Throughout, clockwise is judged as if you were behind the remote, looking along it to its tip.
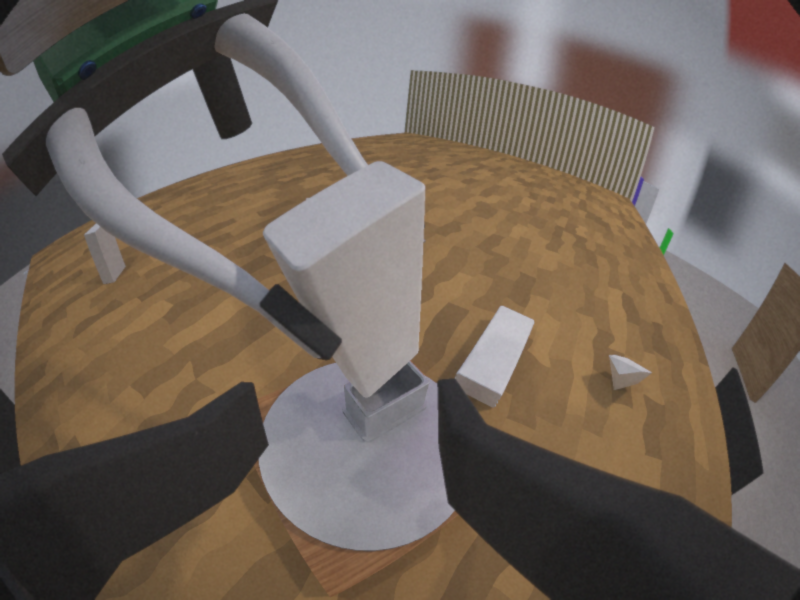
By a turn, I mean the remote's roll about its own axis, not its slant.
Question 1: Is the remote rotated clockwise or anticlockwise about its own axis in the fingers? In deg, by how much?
16° clockwise
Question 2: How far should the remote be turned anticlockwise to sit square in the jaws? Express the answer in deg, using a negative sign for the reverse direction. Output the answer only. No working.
16
